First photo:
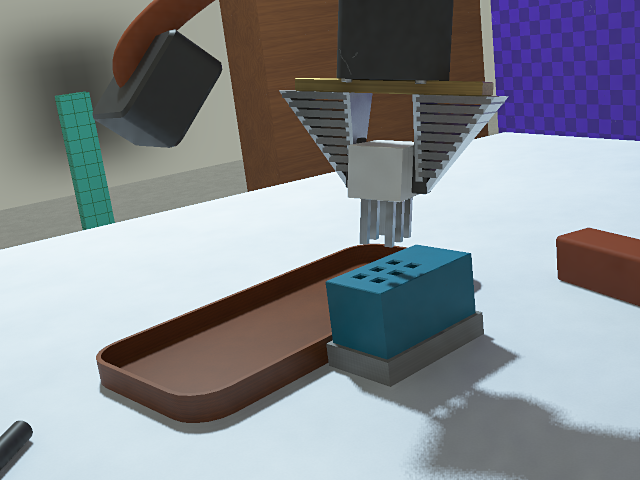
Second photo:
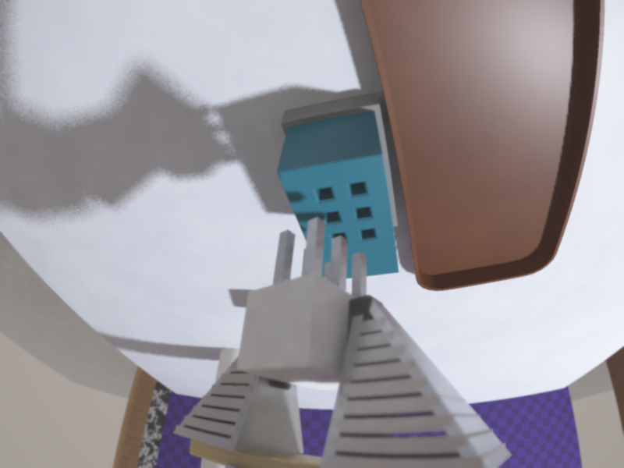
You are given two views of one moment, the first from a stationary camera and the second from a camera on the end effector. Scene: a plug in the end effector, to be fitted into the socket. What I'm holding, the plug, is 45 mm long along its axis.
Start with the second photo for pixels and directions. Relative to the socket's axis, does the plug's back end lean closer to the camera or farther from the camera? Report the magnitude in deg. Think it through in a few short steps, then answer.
If it were straight, the plug would be seen about 50° from end-on
It's seen about 59° from end-on
Its back end leans 59 - 50 = 9° farther from the camera, so its leading end points closer to the camera
Answer: 9° farther
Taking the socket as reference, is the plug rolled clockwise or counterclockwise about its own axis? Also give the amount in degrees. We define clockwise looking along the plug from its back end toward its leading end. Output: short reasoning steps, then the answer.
Across its leading end, its midline runs from (307, 251) to (344, 238)
Matched to the socket, that would run from (302, 246) to (347, 242)
So it's rolled about 23° counterclockwise
Answer: 23° counterclockwise
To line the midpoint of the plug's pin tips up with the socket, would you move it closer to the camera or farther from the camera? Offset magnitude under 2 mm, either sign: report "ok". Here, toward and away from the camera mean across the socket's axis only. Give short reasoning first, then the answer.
The second photo: leading end at (324, 244), socket at (347, 216)
The first photo: leading end at (385, 240), socket at (386, 270)
Let g be the gap along the axis, d the offset away from the second photo's camera, and s the offset to the right in the second photo
s ≈ -7.8 mm
In the second photo it looks 9.5 mm out along the axis: 0.7 g + 0.71 d + 0.03 s = 9.5
In the first photo it looks 1.0 mm across the axis (right is positive): 0.85 d - 0.53 s = 1.0
Solving: g = 17.6 mm, d = -3.7 mm
Answer: farther
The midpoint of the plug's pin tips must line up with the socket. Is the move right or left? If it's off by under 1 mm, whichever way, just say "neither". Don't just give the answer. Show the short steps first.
Leading end at (324, 244), socket at (347, 216)
Gap along the axis ≈ 17.7 mm
Pushed straight in, it lands at (326, 208)
Its miss has a component of 20.8 px left
Scale that way ≈ 2.67 px/mm
Offset = 20.8 / 2.67 = 7.8 mm
Answer: right
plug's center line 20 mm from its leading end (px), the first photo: (387, 197)
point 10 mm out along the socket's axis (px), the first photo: (384, 251)
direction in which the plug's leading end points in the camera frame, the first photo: [-0.02, 0.98, 0.20]
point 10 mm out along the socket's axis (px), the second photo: (347, 235)
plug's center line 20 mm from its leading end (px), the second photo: (321, 300)
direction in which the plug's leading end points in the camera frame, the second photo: [0.07, -0.84, 0.54]
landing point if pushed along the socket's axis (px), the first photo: (389, 276)
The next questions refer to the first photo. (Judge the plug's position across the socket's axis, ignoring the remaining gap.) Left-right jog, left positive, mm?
1.0 mm
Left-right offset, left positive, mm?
-1.0 mm
